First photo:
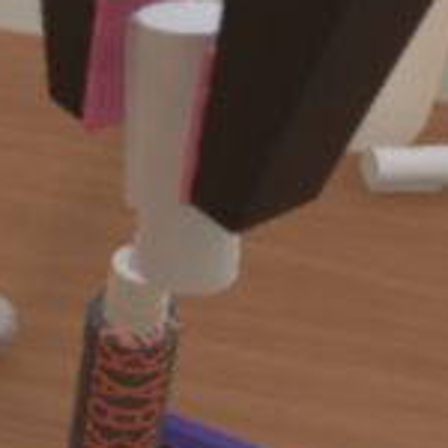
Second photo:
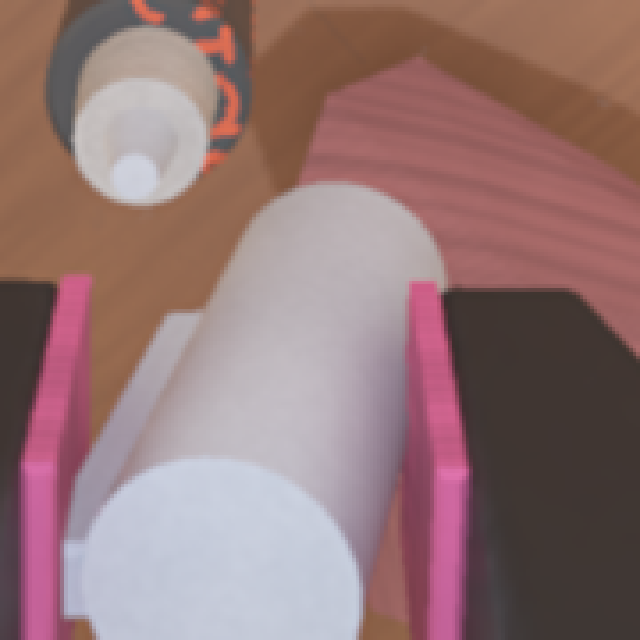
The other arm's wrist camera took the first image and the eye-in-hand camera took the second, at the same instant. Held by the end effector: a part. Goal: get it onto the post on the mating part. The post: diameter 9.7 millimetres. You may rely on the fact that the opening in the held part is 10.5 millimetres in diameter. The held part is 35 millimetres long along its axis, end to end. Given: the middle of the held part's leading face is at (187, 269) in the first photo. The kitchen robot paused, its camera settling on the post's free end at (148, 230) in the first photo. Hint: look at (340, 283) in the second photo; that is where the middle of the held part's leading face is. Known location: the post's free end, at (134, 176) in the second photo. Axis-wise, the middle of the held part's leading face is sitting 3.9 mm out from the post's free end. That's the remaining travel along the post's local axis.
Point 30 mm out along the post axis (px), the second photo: (98, 399)
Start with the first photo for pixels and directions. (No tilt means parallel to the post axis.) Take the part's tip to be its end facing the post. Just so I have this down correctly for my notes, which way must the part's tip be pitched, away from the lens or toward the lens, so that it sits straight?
Away
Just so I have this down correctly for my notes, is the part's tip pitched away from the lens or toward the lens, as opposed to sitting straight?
Toward
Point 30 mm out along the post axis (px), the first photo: (177, 48)
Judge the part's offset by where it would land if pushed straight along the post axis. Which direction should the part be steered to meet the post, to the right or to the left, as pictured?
It should be steered to the left.
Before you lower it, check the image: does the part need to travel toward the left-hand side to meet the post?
Yes
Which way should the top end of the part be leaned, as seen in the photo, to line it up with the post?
Right
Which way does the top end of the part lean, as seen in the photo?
Left
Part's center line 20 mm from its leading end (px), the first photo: (189, 131)
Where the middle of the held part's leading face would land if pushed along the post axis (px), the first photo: (182, 292)
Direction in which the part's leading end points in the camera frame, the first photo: [0.02, 0.94, 0.33]
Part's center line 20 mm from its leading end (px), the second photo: (280, 434)
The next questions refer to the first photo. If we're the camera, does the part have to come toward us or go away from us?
away from us
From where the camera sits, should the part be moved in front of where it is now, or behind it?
behind
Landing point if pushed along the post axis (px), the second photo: (338, 257)
